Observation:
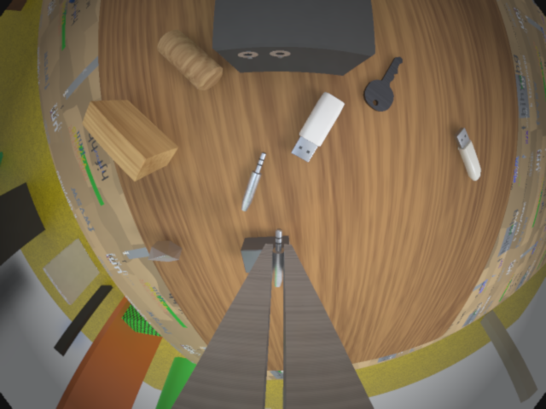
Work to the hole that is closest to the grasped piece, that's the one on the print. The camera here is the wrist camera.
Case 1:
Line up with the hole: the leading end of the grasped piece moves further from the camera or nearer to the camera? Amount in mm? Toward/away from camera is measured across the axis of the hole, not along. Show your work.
Tip at (278, 229), hole at (280, 53)
Gap along the axis ≈ 86.1 mm
Pushed straight in, it lands at (281, 56)
Its miss has a component of 2.6 px further from the camera
Scale that way ≈ 0.65 px/mm
Offset = 2.6 / 0.65 = 4.0 mm
Answer: Nearer, 4.0 mm
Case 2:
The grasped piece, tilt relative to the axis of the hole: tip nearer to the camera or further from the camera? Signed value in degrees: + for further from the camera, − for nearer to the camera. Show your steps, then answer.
If it were straight, the grasped piece would be seen about 121° from end-on
It's seen about 121° from end-on
Its rear end leans 121 - 121 = 0°
Answer: 0
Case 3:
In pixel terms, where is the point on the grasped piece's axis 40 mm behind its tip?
(277, 282)
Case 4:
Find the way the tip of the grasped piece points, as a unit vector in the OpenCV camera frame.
[0.01, -0.92, -0.40]
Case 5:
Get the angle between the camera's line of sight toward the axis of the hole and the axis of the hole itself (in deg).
72°
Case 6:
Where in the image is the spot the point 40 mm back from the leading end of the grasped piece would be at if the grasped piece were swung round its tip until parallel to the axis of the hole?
(277, 282)
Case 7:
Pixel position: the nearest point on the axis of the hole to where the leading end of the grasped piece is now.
(277, 233)
